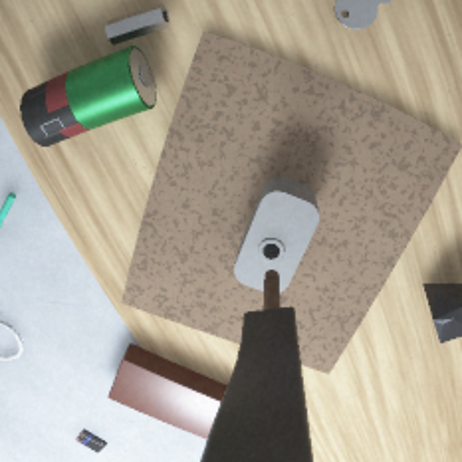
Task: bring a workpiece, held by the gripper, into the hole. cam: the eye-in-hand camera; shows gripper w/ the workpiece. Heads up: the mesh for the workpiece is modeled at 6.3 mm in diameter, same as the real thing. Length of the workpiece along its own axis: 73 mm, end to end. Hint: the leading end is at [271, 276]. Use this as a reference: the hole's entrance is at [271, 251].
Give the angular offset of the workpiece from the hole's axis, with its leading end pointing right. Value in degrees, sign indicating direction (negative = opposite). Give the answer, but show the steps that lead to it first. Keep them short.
Leading end at [271, 276]
20 mm back along its center line: [271, 296]
If it were straight, that would be at [269, 300]
The difference has a component of 1.7 px right
At about 2.6 px/mm, that's 1.7 / 2.6 = 0.7 mm
Its back end leans asin(0.7 / 20) = 2° that way, so its leading end points left
=> -2
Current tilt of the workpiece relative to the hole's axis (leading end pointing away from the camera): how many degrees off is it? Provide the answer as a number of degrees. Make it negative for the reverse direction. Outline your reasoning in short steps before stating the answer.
Leading end at [271, 276]
20 mm back along its center line: [271, 296]
If it were straight, that would be at [269, 300]
The difference has a component of 3.9 px towards the camera
At about 2.23 px/mm, that's 3.9 / 2.23 = 1.7 mm
Its back end leans asin(1.7 / 20) = 5° that way, so its leading end points away from the camera
=> 5
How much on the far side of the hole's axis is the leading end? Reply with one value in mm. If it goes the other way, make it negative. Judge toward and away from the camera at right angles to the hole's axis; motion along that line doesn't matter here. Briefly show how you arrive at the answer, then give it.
Leading end at [271, 276], hole at [271, 251]
Gap along the axis ≈ 29.1 mm
Pushed straight in, it lands at [274, 247]
Its miss has a component of 4.0 px towards the camera
Scale that way ≈ 1.88 px/mm
Offset = 4.0 / 1.88 = 2.1 mm
=> -2.1
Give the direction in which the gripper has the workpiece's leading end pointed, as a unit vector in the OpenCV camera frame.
[0.00, -0.48, 0.88]
